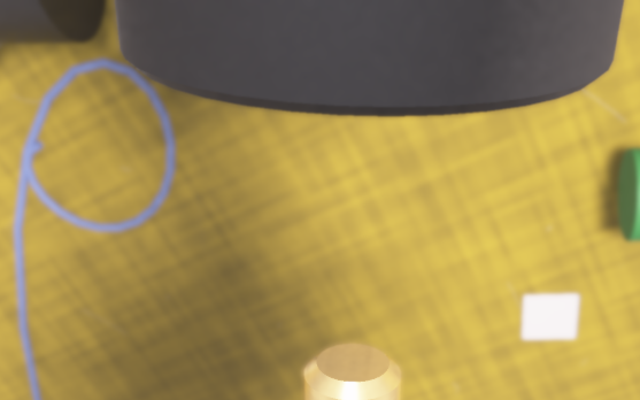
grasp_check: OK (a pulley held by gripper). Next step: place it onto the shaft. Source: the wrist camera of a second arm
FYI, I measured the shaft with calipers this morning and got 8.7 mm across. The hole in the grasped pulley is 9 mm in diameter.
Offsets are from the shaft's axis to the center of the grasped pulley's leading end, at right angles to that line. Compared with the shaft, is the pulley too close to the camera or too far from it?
Too far
